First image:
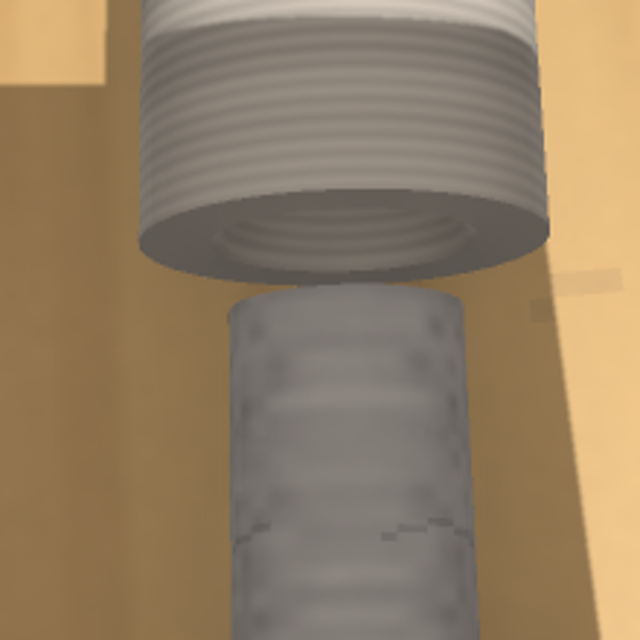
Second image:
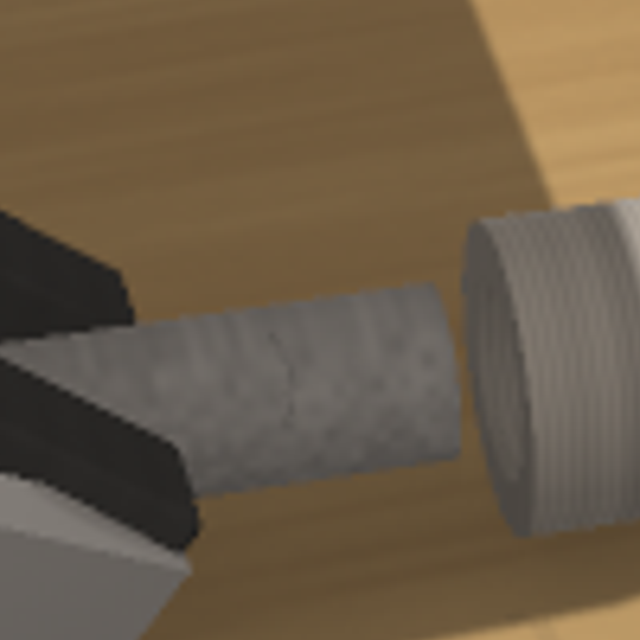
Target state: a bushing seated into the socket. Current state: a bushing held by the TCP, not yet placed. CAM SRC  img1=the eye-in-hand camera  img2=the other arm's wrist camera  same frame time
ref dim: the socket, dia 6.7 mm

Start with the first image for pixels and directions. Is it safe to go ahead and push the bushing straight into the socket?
No. Move the bushing 0.7 mm away from the camera. Then guide it straight in.
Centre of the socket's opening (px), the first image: [344, 241]
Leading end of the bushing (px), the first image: [346, 309]
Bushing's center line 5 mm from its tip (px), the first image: [351, 502]
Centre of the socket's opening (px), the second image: [497, 379]
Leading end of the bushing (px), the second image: [442, 371]
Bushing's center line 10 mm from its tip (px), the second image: [164, 412]
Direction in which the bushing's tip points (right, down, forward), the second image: [0.97, -0.17, 0.15]
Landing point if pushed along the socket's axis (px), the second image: [497, 363]
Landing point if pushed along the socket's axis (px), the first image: [344, 235]
